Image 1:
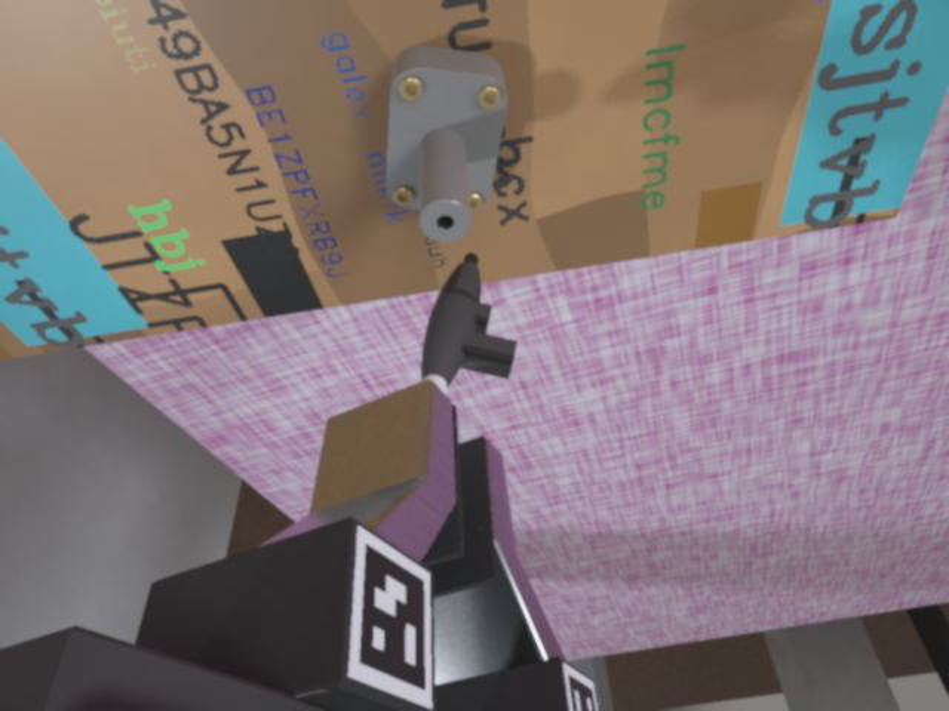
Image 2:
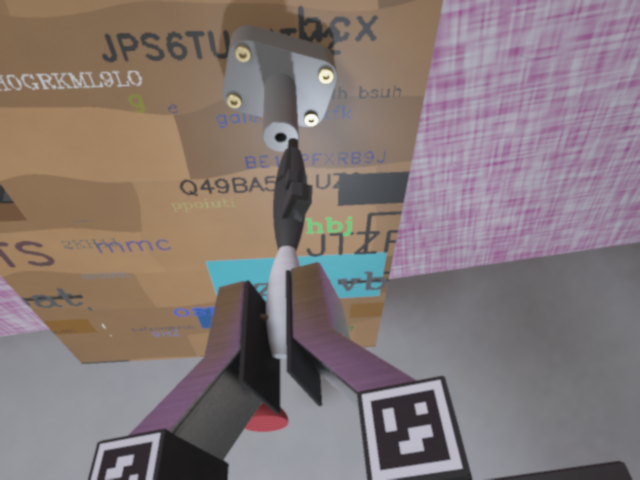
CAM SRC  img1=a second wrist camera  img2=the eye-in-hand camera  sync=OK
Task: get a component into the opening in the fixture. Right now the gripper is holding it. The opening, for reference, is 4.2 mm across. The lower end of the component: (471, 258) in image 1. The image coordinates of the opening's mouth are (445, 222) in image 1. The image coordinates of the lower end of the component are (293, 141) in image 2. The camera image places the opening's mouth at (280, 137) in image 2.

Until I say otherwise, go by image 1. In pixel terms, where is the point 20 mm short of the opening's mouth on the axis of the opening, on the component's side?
(447, 274)

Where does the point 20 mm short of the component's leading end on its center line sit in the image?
(456, 311)

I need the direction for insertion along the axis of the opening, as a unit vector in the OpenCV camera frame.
[-0.05, -0.75, 0.66]

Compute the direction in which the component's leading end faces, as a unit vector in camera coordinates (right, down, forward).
[0.18, -0.71, 0.68]

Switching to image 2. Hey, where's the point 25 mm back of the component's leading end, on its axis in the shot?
(290, 201)

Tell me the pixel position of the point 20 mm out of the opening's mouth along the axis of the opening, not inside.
(281, 172)

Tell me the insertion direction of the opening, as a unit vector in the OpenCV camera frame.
[-0.06, -0.75, 0.66]

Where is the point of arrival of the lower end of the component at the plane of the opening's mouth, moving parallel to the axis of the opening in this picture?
(292, 124)

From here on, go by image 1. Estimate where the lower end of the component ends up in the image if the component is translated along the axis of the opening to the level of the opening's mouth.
(469, 233)

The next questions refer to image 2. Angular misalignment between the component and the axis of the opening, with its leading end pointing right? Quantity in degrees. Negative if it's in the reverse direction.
4

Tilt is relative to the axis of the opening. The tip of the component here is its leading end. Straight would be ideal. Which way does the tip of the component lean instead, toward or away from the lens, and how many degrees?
Toward the lens, 13°

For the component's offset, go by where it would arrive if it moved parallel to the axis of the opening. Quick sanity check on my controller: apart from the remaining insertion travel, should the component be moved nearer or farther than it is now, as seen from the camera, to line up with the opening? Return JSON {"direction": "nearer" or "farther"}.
{"direction": "farther"}

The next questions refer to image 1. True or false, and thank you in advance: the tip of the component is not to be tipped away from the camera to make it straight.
True

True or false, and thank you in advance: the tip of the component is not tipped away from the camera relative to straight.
False
